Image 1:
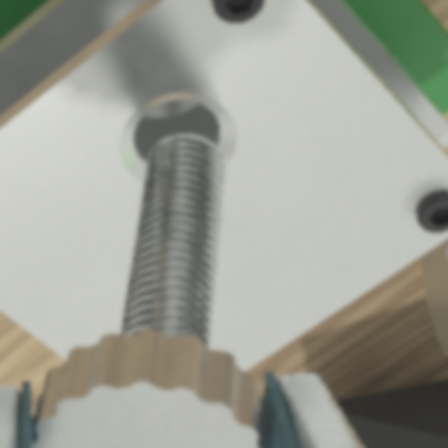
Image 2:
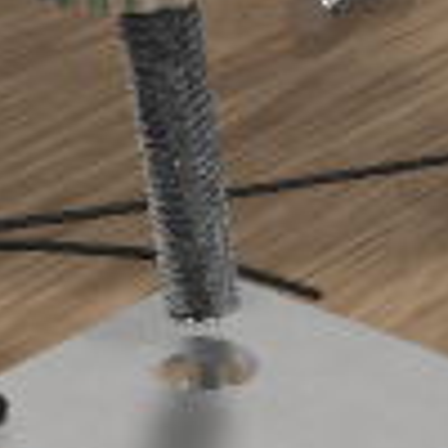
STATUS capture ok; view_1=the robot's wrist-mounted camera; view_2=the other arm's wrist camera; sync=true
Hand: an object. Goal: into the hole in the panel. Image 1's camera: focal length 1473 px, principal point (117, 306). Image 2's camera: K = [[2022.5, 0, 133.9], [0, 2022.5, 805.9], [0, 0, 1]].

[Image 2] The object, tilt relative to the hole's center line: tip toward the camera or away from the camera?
Away
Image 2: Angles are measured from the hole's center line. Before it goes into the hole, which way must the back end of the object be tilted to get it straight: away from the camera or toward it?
The back end must be tilted 3° away from the camera.
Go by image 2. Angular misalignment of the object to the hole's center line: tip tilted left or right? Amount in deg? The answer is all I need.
Right, 12°
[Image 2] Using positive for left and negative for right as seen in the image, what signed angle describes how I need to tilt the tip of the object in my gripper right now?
12°
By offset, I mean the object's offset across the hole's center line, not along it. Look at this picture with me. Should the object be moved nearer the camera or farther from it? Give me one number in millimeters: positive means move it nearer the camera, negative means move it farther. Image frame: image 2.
+1 mm
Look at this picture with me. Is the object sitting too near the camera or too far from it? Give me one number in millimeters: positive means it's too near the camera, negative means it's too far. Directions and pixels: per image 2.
-1 mm
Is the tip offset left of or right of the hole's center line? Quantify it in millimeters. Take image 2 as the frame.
0 mm
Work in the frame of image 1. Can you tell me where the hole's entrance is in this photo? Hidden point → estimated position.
(178, 142)
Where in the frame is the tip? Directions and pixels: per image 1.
(186, 165)
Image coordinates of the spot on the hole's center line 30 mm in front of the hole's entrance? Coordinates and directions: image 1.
(213, 298)
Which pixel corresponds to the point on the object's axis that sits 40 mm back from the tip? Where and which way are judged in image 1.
(157, 394)
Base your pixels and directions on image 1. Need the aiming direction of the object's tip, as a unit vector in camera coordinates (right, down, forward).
[0.11, -0.66, 0.74]
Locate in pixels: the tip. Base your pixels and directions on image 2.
(203, 309)
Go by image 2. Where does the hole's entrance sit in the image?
(202, 362)
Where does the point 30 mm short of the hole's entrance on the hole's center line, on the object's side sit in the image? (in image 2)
(217, 138)
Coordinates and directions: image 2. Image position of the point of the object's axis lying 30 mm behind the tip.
(168, 84)
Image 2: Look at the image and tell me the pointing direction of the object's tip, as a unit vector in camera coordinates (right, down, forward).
[0.16, 0.74, 0.65]
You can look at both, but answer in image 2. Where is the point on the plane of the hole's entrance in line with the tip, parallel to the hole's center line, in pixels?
(200, 357)
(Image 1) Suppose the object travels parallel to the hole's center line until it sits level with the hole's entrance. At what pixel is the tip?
(179, 133)
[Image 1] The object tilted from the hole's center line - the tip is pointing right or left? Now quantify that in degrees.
Right, 12°
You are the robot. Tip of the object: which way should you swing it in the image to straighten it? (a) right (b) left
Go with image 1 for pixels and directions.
b
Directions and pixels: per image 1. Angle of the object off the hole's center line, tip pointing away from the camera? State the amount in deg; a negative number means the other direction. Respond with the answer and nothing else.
3
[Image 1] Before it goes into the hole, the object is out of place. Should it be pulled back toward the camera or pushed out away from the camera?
Pushed out
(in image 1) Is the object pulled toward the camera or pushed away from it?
pulled
